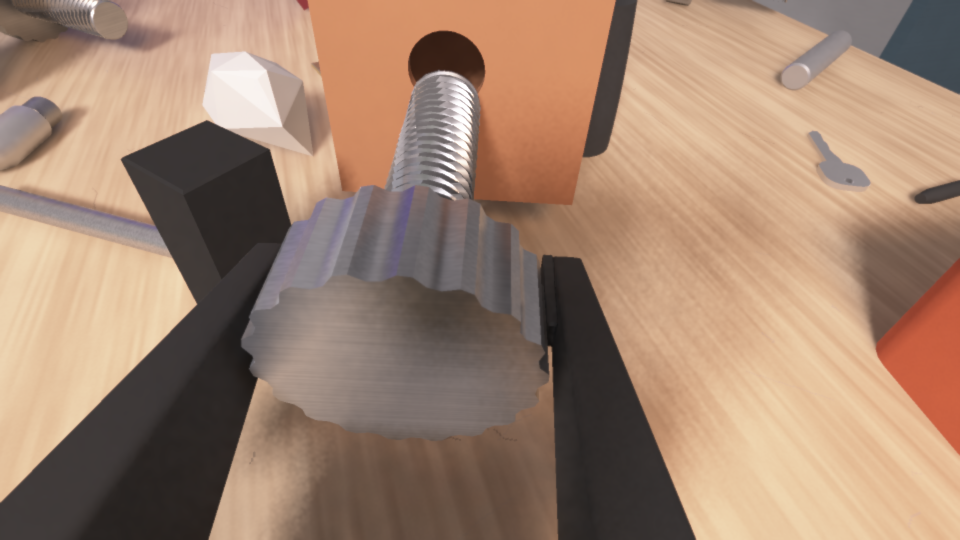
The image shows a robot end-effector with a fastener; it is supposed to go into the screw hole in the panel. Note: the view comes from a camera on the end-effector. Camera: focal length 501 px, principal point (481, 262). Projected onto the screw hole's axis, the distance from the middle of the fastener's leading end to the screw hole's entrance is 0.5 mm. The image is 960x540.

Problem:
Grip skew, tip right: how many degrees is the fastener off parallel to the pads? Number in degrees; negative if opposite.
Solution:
0
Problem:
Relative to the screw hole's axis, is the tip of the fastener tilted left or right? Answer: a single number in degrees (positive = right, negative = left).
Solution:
-1
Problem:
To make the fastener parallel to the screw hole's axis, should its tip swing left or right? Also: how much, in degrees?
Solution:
1° right
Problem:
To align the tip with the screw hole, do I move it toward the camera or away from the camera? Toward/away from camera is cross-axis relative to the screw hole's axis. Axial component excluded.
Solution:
toward
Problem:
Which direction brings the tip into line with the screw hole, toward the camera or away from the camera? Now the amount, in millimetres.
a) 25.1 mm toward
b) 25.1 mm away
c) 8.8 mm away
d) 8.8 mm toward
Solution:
d
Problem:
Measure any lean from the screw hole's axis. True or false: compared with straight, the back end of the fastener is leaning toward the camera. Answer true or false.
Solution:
false
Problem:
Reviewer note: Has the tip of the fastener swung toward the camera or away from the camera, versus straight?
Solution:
The tip has swung 2° toward the camera.
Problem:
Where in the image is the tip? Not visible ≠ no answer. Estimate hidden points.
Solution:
(445, 103)
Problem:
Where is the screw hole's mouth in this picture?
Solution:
(446, 70)
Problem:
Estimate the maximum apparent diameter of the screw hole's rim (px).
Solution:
80
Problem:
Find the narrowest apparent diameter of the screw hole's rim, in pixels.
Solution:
74
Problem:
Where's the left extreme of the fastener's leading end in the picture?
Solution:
(414, 95)
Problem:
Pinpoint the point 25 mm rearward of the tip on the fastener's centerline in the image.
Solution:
(437, 153)
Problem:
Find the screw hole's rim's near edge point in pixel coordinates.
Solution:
(454, 31)
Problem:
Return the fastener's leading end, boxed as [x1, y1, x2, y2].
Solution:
[413, 71, 477, 131]
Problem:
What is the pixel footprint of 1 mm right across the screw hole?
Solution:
3.8
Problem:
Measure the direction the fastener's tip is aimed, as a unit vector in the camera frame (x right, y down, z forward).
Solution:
[0.04, -0.72, 0.69]
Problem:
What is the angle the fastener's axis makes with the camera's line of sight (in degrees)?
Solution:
29
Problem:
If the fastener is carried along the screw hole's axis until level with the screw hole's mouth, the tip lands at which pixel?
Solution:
(446, 102)
